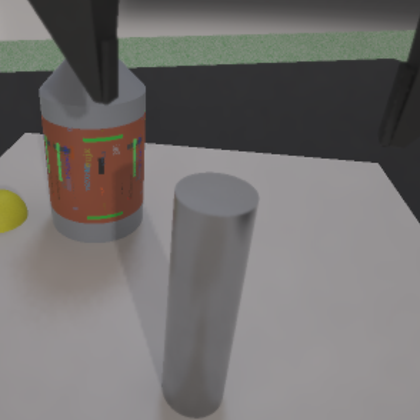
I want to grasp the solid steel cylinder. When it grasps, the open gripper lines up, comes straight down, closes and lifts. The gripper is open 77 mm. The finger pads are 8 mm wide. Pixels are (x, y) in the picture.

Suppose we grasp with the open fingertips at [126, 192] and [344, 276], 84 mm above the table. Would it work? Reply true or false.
true
